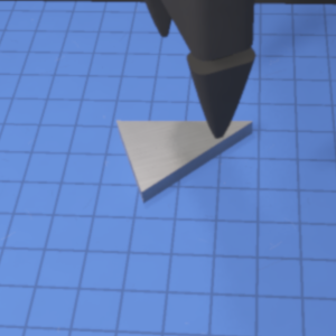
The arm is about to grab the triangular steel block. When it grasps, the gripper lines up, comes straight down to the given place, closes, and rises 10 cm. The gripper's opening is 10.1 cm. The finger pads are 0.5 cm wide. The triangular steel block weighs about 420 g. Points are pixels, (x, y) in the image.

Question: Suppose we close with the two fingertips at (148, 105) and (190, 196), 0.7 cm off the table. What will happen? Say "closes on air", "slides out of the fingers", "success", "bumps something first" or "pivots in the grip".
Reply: success
